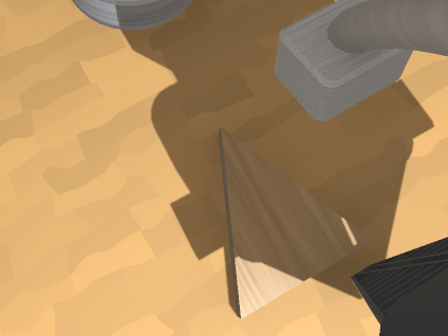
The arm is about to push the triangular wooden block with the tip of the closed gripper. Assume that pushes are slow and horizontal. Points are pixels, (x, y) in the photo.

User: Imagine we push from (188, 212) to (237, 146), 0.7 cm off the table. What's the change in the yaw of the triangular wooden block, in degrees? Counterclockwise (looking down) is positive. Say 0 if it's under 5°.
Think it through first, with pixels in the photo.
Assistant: In the photo, it goes mostly up.
The center of mass is at (274, 224).
The push's line passes left of the center of mass.
Pushing up, left of the center of mass, turns it clockwise.
Answer: -22
